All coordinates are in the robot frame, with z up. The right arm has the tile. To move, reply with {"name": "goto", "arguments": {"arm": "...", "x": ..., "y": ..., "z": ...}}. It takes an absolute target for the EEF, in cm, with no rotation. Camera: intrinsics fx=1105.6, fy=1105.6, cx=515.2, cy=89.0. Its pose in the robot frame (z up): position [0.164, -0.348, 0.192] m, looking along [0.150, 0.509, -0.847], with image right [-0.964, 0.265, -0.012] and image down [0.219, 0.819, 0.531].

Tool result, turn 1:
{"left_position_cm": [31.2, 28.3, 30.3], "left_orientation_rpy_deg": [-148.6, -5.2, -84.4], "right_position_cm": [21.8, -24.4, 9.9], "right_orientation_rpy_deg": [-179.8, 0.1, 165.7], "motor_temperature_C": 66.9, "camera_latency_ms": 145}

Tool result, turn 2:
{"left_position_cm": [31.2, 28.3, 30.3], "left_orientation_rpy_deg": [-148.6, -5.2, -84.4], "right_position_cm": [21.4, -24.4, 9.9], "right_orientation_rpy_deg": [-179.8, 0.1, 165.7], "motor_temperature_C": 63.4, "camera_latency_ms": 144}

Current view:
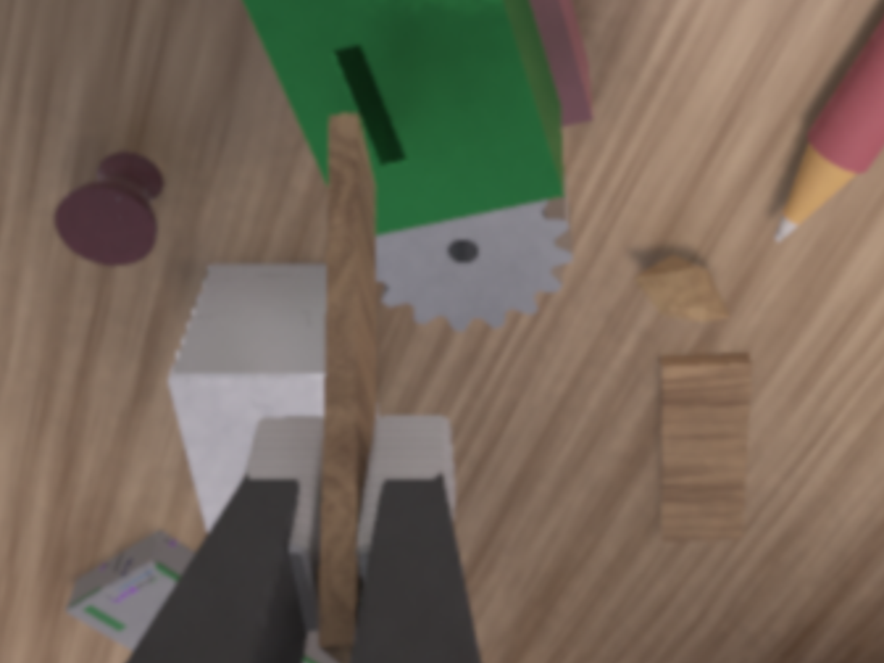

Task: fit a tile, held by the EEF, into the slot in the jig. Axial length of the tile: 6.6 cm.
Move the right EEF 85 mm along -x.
{"name": "goto", "arguments": {"arm": "right", "x": 12.9, "y": -24.4, "z": 9.9}}
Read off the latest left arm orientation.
[-148.6, -5.2, -84.4]
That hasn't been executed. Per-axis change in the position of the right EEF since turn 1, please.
[-0.4, 0.0, 0.0]
